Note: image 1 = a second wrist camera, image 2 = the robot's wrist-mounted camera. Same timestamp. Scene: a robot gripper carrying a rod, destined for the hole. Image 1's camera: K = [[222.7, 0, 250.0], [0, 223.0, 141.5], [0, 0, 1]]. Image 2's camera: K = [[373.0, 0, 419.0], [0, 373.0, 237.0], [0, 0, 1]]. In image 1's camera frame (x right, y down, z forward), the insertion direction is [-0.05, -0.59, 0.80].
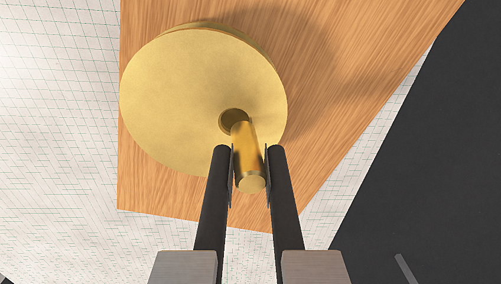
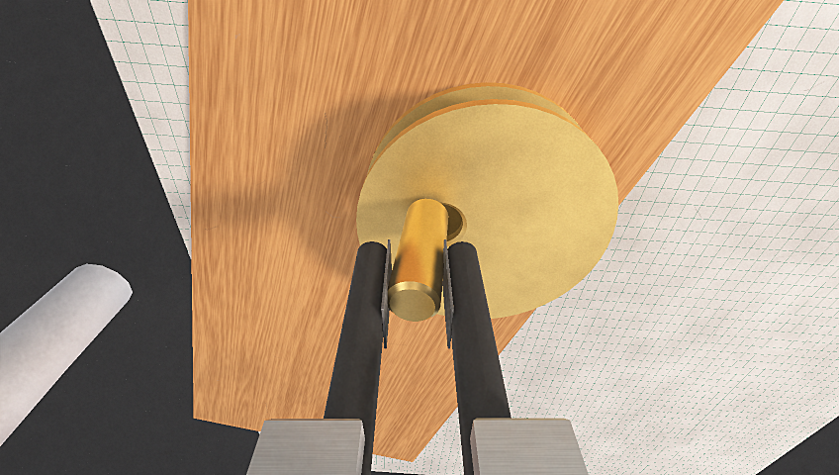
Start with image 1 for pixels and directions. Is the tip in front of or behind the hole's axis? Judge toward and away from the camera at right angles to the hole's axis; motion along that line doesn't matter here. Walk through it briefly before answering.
Image 1: tip at [242, 130], hole at [235, 122]
Image 2: tip at [427, 214], hole at [439, 226]
Let g be the gap along the axis, d the offset away from image 1's camera, and s the offset to the right in image 1
s ≈ 6.3 mm
In image 1 it looks 6.6 mm out along the axis: 0.52 g + 0.85 d - 0.03 s = 6.6
In image 2 it looks -5.9 mm out along the axis: 0.57 g - 0.82 d - 0.05 s = -5.9
Solving: g = 0.9 mm, d = 7.4 mm
So: behind
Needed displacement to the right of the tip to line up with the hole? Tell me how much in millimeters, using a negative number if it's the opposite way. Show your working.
Tip at [242, 130], hole at [235, 122]
Gap along the axis ≈ 0.8 mm
Pushed straight in, it lands at [242, 129]
Its miss has a component of 7.4 px to the right
Scale that way ≈ 1.17 px/mm
Offset = 7.4 / 1.17 = 6.3 mm
So: -6.3
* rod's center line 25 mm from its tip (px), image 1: [245, 147]
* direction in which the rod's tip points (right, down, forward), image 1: [-0.12, -0.59, 0.80]
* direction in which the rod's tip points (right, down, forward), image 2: [0.11, -0.59, 0.80]
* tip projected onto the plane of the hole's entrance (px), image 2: [427, 213]
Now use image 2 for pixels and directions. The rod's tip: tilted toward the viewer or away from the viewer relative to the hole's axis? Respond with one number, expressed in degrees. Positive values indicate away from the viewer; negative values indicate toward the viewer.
0
